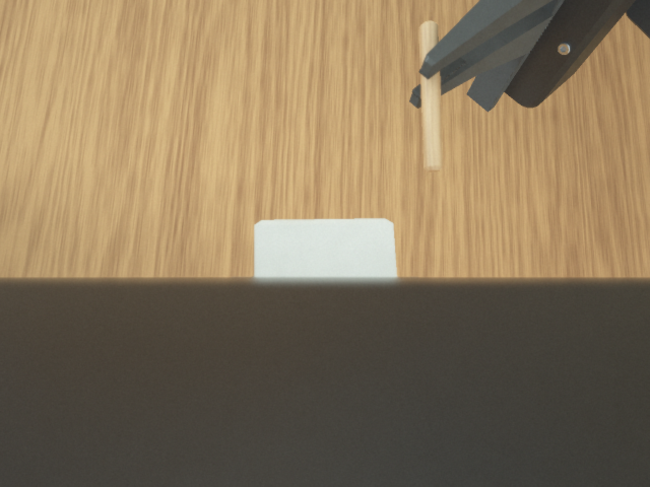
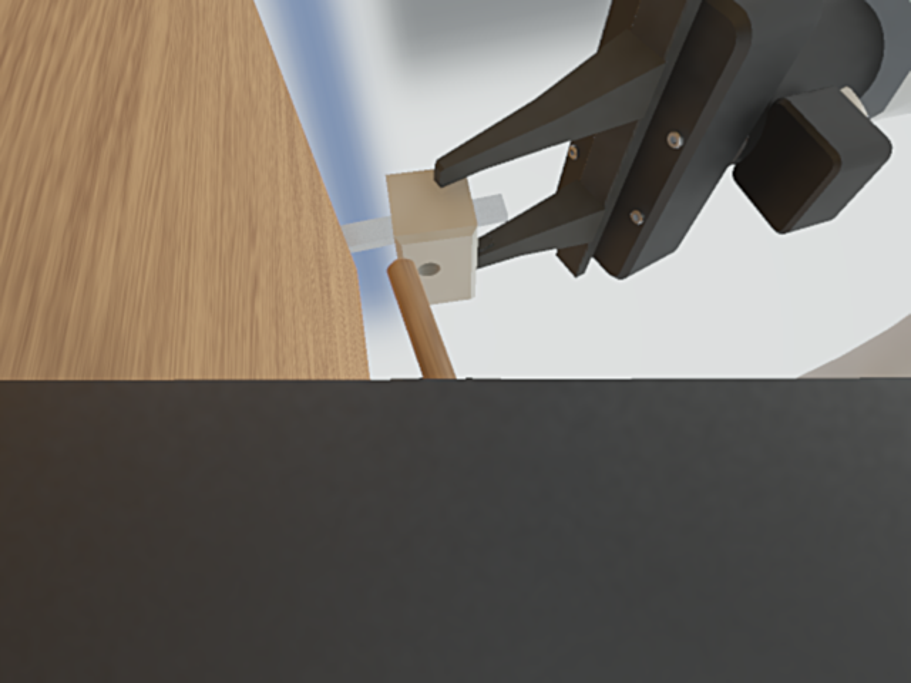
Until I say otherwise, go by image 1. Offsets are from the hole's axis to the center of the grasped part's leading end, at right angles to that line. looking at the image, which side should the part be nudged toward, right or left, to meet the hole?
left

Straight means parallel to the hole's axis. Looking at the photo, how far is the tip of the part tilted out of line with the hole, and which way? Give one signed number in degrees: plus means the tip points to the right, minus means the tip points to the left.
-2°

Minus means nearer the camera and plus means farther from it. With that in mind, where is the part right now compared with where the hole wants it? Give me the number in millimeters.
+15.5 mm

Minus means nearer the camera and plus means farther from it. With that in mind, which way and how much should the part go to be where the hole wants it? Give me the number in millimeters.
-15.5 mm

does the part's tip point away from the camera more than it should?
yes

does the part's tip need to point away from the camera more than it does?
no

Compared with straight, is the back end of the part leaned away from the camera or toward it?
Toward the camera
